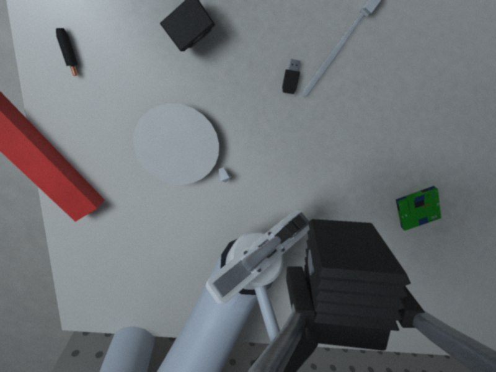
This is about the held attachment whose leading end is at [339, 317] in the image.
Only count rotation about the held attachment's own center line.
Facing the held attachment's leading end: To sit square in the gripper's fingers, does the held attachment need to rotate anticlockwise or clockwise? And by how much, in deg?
clockwise, 7°
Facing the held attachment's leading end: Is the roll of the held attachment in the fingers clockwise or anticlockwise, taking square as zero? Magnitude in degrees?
anticlockwise, 7°
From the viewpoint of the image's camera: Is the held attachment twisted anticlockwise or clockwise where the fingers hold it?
clockwise
